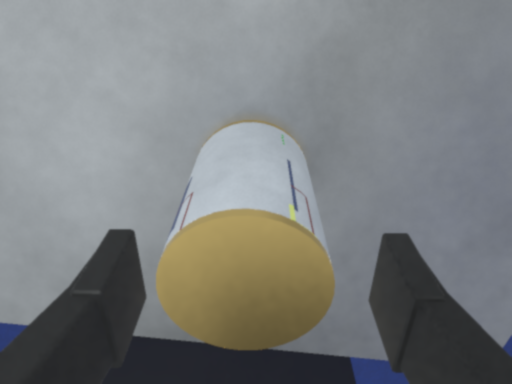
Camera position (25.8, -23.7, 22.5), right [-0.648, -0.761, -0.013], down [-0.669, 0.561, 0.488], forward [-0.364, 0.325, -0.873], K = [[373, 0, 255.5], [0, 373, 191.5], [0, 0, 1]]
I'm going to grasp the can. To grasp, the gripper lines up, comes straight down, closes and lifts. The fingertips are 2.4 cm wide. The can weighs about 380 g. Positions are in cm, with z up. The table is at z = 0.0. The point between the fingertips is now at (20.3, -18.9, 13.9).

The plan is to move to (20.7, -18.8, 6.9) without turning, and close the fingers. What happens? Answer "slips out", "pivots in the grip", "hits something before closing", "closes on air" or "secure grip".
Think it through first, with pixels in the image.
Open fingertips: (176, 160) and (327, 162)
Their height above the table: 6.9 cm
Way in: clear.
The fingers overlap it by 4.1 cm from their tips.
They meet a corner or a slope.
That's too steep for friction to hold.
Answer: slips out

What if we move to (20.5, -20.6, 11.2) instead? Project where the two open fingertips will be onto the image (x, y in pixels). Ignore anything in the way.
(191, 183) and (392, 185)

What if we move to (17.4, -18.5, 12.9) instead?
(202, 300) and (399, 304)

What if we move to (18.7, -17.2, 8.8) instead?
(174, 229) and (328, 232)
